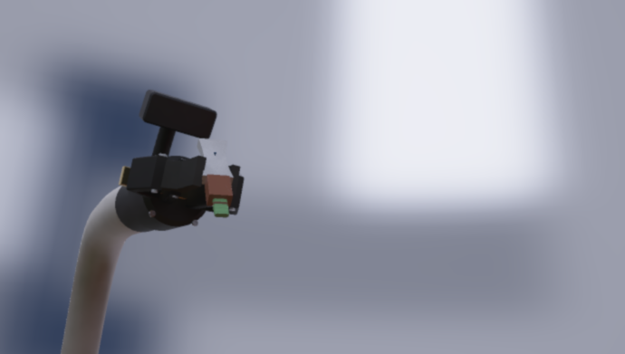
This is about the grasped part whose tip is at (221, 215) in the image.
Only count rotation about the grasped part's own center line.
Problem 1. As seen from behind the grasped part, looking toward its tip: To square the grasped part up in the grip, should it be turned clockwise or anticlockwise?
Anticlockwise
